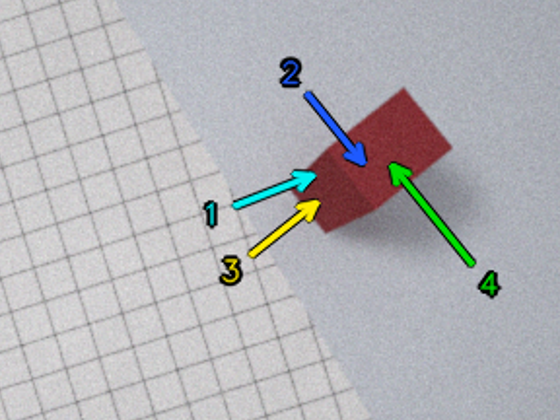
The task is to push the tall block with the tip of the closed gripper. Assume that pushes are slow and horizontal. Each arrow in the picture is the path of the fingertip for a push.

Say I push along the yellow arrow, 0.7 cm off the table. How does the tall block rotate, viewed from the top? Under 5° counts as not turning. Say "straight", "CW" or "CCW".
straight
